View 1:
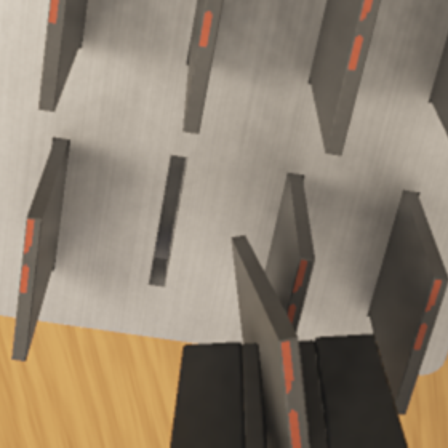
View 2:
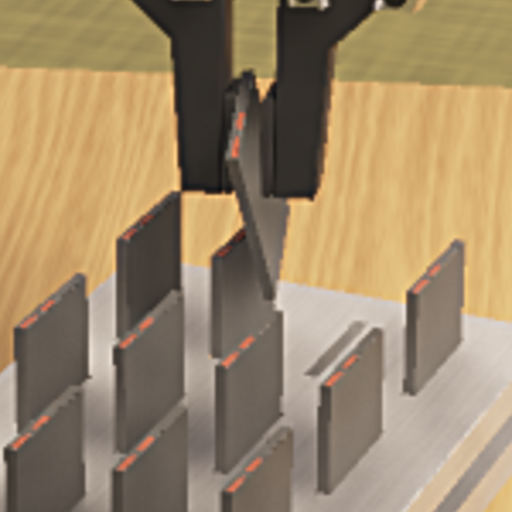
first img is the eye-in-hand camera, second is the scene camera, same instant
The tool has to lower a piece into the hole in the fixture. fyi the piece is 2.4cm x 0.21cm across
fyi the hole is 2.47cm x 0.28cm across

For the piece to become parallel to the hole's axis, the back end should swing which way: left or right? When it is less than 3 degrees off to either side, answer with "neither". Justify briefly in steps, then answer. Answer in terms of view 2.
Leading end at (277, 255)
30 mm back along its center line: (241, 121)
If it were straight, that would be at (279, 94)
The difference has a component of 36.9 px left
At about 5.86 px/mm, that's 36.9 / 5.86 = 6.3 mm
Its back end leans asin(6.3 / 30) = 12° that way, so its leading end points right
So: right
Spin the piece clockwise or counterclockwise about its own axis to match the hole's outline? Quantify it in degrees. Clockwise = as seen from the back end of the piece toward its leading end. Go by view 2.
clockwise, 15 degrees
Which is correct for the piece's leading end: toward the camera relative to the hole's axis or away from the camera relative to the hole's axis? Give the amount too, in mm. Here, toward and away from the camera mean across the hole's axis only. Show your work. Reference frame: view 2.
View 2: leading end at (277, 255), hole at (336, 348)
View 1: leading end at (247, 318), hole at (167, 223)
Let g be the gap along the axis, d the offset away from view 2's camera, and s the offset to the right in view 2
s ≈ -10.7 mm
In view 2 it looks 16.2 mm out along the axis: 0.91 g + 0.43 d = 16.2
In view 1 it looks 11.8 mm out along the axis: 0.6 g + 0.76 d + 0.25 s = 11.8
Solving: g = 14.0 mm, d = 8.0 mm
So: away, 8.0 mm
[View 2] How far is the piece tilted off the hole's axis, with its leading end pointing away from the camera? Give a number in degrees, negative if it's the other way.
+16
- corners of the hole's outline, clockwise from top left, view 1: (170, 154), (188, 157), (165, 287), (148, 284)
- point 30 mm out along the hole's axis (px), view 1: (152, 375)
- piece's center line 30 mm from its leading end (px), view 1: (296, 440)
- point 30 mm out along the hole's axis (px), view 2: (340, 190)
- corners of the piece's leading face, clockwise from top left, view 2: (279, 211), (290, 210), (276, 300), (264, 301)
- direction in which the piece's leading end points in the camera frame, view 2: [0.19, 0.70, 0.69]
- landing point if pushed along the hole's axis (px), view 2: (276, 328)
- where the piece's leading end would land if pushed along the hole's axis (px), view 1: (244, 252)
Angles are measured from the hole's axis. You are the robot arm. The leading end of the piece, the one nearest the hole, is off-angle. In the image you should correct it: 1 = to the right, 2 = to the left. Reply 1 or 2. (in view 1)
1
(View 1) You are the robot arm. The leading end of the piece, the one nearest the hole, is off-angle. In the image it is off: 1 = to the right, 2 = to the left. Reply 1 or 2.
2
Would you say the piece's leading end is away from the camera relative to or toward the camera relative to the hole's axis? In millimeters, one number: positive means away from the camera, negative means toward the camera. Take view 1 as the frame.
+5.1
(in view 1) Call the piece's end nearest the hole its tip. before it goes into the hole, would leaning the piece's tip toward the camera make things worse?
no
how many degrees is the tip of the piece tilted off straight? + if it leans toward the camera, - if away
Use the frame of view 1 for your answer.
-19°
